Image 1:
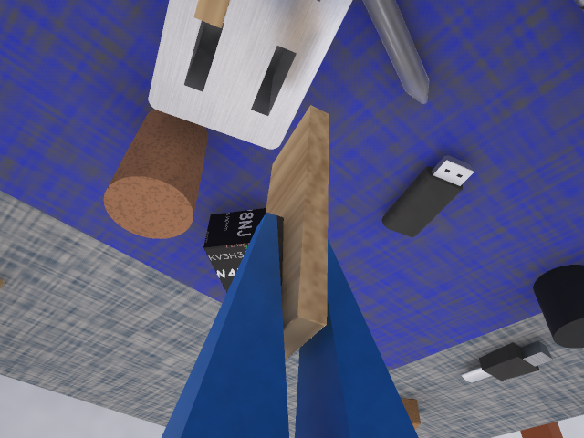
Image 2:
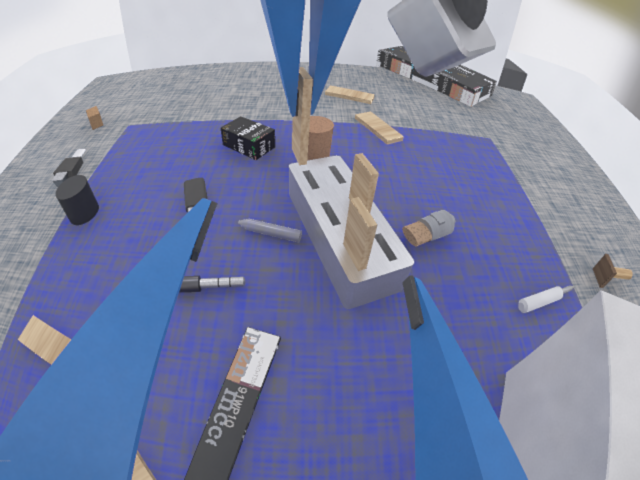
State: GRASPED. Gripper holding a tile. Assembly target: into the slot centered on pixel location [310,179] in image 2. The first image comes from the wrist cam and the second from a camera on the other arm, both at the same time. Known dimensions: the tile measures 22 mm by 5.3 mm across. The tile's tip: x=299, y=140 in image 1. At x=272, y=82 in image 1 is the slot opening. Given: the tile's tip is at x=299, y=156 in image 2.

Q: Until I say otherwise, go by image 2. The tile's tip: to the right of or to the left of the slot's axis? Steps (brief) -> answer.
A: Tip at x=299, y=156, slot at x=310, y=179
Gap along the axis ≈ 22.4 mm
Pushed straight in, it lands at x=298, y=181
Its miss has a component of 12.1 px to the left
Scale that way ≈ 1.37 px/mm
Offset = 12.1 / 1.37 = 8.8 mm
So: left

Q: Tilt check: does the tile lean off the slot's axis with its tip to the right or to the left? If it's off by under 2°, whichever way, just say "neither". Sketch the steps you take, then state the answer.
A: Tip at x=299, y=156
50 mm back along its center line: x=302, y=88
If it were straight, that would be at x=300, y=89
The difference has a component of 2.0 px to the right
At about 1.66 px/mm, that's 2.0 / 1.66 = 1.2 mm
Its back end leans asin(1.2 / 50) = 1° that way, so its tip points to the left
So: neither

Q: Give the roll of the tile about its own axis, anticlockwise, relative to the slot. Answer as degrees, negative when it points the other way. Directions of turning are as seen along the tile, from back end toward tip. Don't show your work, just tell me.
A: -5

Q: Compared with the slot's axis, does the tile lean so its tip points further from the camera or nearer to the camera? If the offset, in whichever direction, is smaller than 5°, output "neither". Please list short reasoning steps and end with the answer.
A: If it were straight, the tile would be seen about 55° from end-on
It's seen about 57° from end-on
Its back end leans 57 - 55 = 2° further from the camera, so its tip points nearer to the camera
So: neither

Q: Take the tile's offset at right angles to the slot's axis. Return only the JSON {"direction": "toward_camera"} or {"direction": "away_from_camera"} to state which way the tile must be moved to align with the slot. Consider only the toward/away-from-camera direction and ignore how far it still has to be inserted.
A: {"direction": "away_from_camera"}

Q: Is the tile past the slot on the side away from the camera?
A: No
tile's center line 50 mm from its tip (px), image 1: x=285, y=296
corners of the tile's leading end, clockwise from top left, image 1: x=310, y=104, x=329, y=113, x=289, y=171, x=272, y=163
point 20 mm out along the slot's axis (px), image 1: x=268, y=121
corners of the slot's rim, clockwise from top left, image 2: x=302, y=171, x=309, y=170, x=320, y=188, x=312, y=189
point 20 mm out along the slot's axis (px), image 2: x=311, y=157
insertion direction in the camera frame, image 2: [-0.05, 0.66, 0.75]
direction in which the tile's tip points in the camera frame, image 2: [-0.08, 0.68, 0.73]
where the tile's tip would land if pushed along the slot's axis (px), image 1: x=300, y=95

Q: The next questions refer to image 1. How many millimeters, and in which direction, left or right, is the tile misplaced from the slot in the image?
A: 8.6 mm, right

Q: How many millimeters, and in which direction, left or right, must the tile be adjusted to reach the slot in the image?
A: 8.6 mm, left

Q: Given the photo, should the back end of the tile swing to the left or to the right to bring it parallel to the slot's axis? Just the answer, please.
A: right
